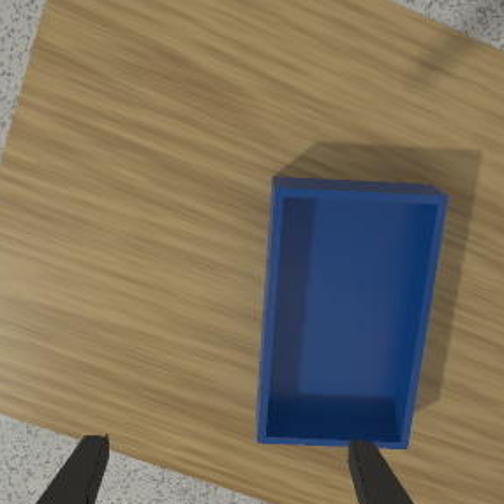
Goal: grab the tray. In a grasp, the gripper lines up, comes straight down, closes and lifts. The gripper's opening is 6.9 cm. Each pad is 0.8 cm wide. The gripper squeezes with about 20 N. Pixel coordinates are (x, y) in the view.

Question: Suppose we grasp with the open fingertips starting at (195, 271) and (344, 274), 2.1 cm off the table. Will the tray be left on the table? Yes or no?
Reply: No
